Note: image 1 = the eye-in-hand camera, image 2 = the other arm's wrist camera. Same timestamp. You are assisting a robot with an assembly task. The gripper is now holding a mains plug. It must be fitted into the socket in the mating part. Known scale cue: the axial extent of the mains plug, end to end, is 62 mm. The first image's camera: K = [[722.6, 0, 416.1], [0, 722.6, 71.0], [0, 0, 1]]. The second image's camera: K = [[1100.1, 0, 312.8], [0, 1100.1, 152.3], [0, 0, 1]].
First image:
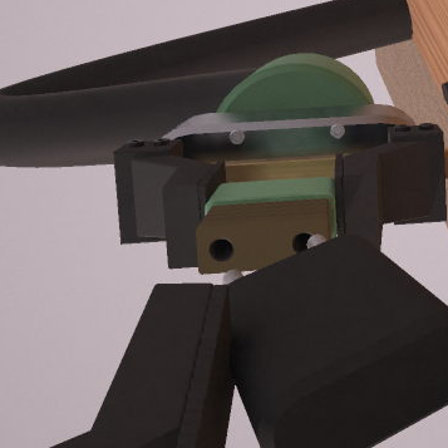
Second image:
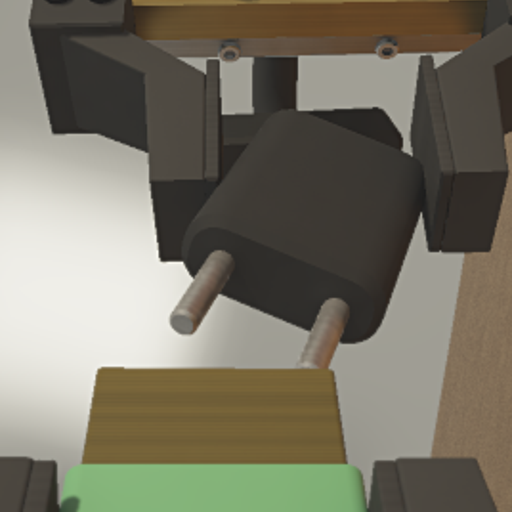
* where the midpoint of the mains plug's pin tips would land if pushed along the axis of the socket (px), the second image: [246, 407]
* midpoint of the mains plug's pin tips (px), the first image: [275, 260]
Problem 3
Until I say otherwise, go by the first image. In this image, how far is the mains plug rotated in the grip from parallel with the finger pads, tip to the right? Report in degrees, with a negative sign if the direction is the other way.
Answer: -18
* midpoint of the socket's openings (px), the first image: [263, 246]
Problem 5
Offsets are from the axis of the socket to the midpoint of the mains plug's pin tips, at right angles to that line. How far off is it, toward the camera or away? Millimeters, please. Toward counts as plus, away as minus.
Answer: +2.0 mm
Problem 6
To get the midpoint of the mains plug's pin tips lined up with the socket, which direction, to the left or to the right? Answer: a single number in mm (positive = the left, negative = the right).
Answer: +3.5
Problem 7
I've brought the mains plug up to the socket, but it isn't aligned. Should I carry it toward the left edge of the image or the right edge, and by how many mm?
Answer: The left edge, 3.5 mm
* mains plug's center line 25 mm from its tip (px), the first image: [306, 302]
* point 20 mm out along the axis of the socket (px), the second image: [216, 313]
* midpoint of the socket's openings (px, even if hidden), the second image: [215, 402]
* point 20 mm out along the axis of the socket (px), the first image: [252, 278]
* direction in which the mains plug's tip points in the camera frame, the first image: [-0.41, -0.07, 0.91]
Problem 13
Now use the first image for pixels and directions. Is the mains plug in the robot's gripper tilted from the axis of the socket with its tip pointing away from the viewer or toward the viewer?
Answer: away
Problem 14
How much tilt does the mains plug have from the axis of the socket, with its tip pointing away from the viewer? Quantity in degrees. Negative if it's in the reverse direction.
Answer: +6
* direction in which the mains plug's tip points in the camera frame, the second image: [-0.25, 0.42, -0.87]
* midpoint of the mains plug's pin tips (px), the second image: [244, 350]
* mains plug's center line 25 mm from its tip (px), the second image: [292, 260]
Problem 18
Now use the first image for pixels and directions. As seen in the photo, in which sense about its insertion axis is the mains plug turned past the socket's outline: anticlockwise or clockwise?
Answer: anticlockwise
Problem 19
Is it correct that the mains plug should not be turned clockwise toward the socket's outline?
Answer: No
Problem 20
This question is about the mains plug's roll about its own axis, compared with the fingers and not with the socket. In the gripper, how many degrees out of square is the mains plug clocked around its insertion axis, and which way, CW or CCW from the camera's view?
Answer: 17° CCW
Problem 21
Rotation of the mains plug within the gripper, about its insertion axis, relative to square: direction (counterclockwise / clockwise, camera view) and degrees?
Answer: counterclockwise, 17°
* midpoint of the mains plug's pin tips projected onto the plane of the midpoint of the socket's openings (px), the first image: [280, 242]
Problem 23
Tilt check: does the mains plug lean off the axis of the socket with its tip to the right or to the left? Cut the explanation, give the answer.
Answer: left
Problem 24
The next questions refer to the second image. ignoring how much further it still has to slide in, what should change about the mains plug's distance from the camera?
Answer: make it closer
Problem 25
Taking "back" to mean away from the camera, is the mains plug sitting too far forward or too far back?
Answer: too far back
